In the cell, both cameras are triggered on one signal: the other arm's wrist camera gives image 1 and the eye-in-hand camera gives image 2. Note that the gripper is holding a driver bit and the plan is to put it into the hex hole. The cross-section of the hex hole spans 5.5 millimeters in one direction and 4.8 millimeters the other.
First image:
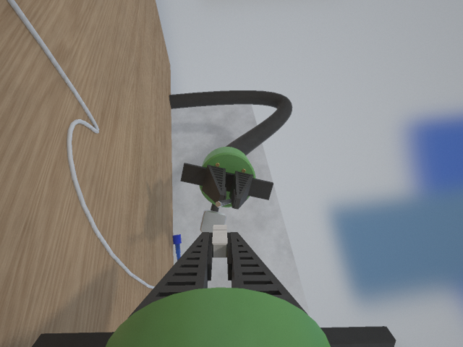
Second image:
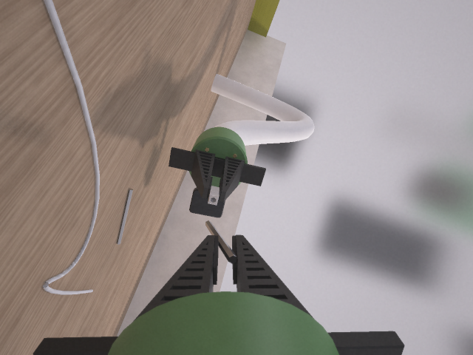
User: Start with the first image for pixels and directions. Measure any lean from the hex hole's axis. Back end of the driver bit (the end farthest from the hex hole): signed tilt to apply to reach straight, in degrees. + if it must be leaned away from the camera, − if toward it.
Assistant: -18°
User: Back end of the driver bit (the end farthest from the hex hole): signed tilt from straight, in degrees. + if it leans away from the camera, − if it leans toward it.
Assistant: 18°
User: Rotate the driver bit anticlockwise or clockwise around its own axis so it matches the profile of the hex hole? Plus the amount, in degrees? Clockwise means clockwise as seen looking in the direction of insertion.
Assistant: Hard to tell from this view: somewhere between 28° clockwise and 5° anticlockwise. A closer look or another angle would help.
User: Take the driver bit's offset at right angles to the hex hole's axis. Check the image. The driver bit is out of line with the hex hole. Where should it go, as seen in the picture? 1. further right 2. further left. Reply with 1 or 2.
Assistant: 1
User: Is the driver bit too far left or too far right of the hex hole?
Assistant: left
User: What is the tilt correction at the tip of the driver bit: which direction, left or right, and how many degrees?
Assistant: Right, 9°
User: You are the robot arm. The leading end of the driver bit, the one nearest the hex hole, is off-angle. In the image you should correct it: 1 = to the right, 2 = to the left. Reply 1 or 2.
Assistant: 1
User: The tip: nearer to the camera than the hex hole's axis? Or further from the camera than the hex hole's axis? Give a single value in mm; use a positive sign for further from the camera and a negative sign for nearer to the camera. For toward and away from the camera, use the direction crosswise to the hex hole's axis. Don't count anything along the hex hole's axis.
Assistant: -5.7
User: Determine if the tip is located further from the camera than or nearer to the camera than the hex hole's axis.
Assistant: Nearer
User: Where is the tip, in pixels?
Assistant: (218, 204)
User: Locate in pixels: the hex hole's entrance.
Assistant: (219, 231)
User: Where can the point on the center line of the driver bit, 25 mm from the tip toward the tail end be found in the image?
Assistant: (222, 203)
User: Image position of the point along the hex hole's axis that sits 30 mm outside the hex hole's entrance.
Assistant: (220, 213)
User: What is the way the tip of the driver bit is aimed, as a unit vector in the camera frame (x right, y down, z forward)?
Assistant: [-0.11, -0.08, -0.99]
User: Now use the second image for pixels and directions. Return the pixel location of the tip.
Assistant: (208, 223)
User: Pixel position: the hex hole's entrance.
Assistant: (213, 200)
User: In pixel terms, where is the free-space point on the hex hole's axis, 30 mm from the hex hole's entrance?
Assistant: (211, 215)
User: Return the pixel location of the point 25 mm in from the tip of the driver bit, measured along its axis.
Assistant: (213, 231)
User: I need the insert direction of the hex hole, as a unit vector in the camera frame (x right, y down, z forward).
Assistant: [-0.04, -0.32, 0.95]
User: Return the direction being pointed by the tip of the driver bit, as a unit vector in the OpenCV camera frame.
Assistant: [-0.26, -0.05, 0.96]
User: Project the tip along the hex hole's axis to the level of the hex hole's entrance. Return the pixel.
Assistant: (210, 205)
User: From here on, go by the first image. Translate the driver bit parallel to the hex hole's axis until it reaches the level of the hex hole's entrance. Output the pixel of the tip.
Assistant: (217, 223)
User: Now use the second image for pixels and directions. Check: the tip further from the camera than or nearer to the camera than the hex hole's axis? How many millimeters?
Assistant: 5.6 mm further
